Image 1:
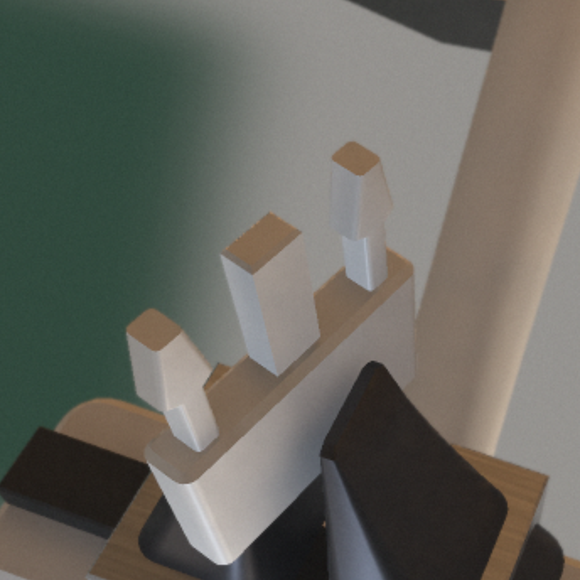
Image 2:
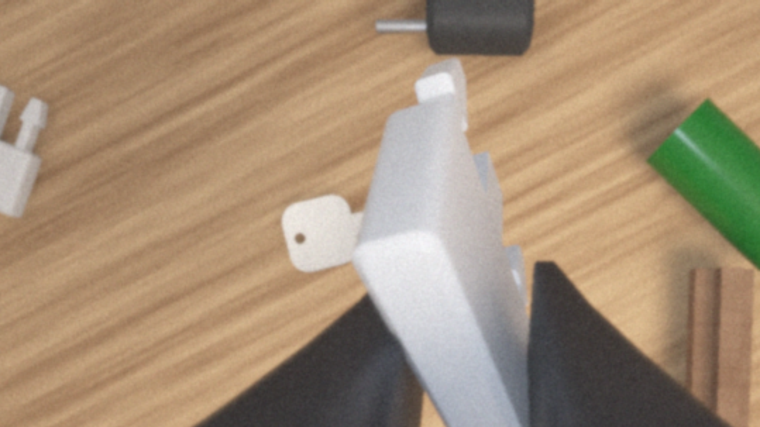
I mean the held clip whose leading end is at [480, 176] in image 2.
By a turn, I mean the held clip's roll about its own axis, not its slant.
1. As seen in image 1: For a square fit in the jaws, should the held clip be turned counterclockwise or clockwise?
counterclockwise
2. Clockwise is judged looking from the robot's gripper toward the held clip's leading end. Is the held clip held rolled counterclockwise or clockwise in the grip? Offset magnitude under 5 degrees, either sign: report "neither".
counterclockwise
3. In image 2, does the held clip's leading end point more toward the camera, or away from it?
away
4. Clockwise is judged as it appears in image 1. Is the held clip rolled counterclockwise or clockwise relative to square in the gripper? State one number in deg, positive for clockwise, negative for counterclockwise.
+17
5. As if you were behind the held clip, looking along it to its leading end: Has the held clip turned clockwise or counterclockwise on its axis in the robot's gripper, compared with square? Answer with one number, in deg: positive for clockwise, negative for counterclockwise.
-17
